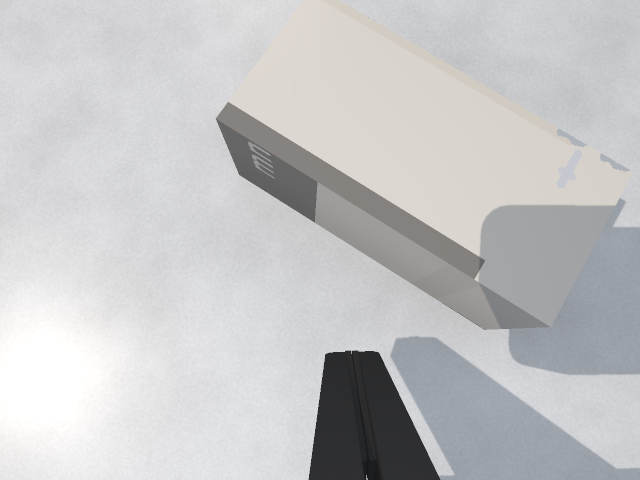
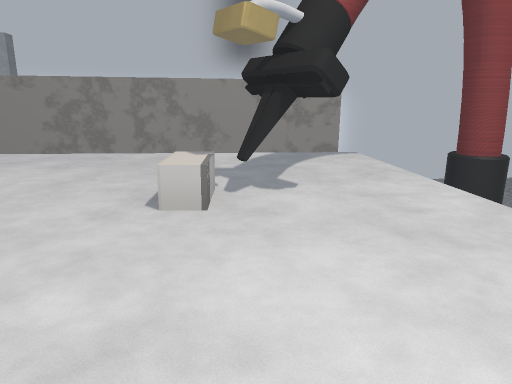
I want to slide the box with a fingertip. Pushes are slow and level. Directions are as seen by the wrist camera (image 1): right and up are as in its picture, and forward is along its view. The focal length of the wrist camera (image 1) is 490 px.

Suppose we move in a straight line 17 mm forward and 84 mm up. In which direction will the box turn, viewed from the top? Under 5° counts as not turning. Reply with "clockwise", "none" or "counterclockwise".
clockwise

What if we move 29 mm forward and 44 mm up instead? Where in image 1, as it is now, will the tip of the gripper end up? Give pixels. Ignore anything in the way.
[345, 188]
